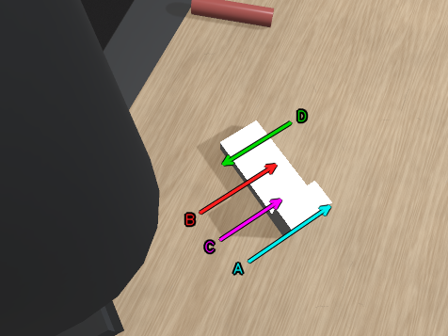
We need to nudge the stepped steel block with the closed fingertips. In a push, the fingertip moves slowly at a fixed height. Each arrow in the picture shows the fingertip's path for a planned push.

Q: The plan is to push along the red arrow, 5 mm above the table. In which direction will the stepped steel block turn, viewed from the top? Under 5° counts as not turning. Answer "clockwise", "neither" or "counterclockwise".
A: clockwise
